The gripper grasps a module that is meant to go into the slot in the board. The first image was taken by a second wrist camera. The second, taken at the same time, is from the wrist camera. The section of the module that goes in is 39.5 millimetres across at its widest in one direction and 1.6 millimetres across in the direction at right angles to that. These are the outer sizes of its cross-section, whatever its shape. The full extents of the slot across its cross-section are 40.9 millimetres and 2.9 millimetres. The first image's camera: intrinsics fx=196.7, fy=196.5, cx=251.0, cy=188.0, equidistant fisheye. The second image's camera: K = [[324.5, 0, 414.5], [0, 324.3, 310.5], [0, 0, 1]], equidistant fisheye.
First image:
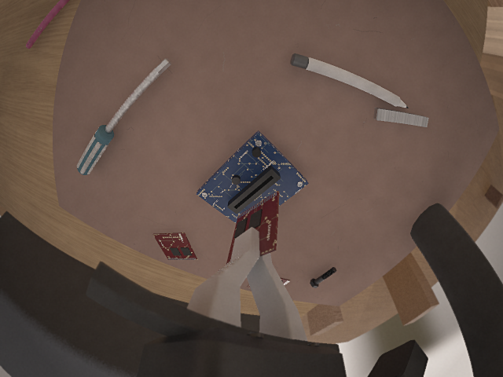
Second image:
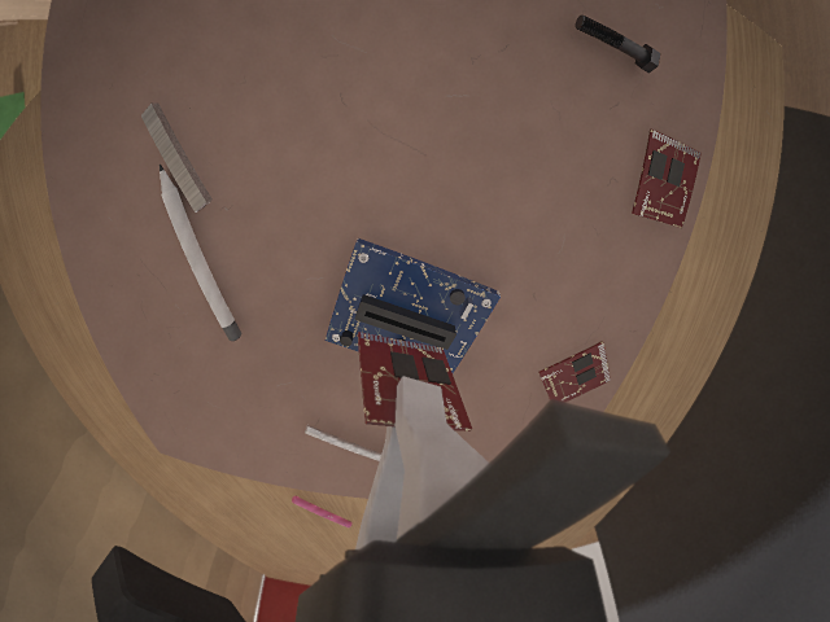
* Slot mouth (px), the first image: (252,193)
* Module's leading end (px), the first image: (257,204)
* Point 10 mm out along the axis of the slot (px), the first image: (252,200)
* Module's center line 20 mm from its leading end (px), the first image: (253,226)
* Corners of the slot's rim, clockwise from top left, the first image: (233,207), (271,175), (273,178), (236,209)
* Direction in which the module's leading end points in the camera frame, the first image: [0.14, -0.64, 0.76]
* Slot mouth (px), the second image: (406,327)
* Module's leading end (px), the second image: (401,341)
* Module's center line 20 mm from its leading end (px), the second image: (409,375)
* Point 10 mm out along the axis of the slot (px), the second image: (405,339)
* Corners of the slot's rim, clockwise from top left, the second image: (366,310), (446,337), (444,342), (364,315)
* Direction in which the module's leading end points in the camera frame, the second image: [-0.18, -0.58, 0.79]
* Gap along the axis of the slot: 14.9 mm
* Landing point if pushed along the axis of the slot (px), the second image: (403,322)
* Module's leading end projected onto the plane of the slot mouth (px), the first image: (256,192)
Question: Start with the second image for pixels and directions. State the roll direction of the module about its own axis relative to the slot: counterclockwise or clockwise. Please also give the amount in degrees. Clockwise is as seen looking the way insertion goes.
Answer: 0 degrees
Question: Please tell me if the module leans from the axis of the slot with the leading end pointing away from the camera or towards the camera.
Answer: Towards
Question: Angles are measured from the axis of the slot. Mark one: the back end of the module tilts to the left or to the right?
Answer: right
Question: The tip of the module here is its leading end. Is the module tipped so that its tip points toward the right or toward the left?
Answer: Its tip points toward the left.
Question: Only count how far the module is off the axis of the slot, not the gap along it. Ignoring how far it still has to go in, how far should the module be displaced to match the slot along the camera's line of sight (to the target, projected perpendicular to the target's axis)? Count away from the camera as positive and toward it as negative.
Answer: +2.6 mm
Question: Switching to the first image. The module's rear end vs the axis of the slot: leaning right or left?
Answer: Left
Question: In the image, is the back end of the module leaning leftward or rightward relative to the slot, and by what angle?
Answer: Leftward, 8°
